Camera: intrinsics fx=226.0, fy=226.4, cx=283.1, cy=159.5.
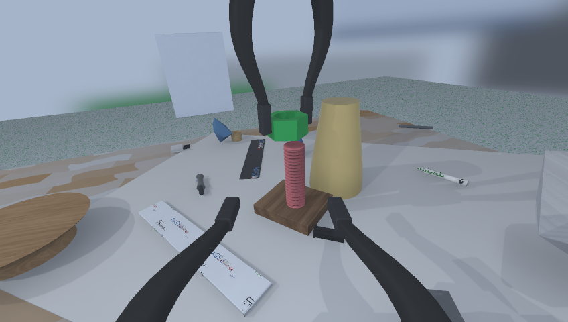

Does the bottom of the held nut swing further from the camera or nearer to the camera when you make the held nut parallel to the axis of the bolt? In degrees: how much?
0°
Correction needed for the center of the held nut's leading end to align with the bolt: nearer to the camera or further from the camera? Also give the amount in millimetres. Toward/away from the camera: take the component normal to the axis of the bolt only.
Hard to tell from this view: probably between 5.0 mm nearer and 5.0 mm further. I'd look again from closer, or from another side.
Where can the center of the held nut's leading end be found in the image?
[287, 134]
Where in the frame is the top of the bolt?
[294, 144]
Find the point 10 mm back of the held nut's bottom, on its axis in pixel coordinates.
[286, 123]
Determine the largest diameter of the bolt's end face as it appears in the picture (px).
20
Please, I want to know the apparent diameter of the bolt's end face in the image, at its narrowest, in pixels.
8
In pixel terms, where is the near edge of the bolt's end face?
[294, 148]
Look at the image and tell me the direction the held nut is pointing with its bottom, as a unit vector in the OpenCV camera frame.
[0.05, 0.89, 0.45]
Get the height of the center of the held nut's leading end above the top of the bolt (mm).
10.0
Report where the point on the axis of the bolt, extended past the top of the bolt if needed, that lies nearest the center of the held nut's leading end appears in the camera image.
[293, 133]
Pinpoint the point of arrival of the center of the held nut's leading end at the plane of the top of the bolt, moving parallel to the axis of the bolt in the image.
[287, 145]
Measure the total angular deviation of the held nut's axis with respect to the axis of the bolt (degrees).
0
